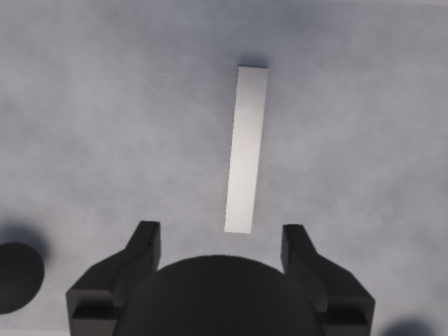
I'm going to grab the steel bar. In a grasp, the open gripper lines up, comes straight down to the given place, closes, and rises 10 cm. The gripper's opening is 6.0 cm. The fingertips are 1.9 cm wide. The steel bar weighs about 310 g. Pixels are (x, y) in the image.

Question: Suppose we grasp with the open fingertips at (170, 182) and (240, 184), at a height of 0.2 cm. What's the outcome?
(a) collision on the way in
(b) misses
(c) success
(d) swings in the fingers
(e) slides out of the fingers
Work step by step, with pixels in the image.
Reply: Way in: a finger hits the steel bar at (241, 178).
Answer: a
